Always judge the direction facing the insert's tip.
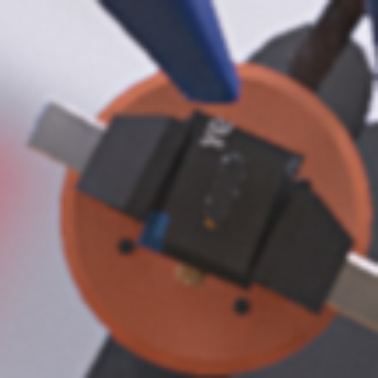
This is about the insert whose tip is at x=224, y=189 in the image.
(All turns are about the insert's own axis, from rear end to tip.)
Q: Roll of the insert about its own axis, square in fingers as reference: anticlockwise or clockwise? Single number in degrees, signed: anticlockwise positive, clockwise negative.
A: 5
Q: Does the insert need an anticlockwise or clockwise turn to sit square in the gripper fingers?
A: Clockwise
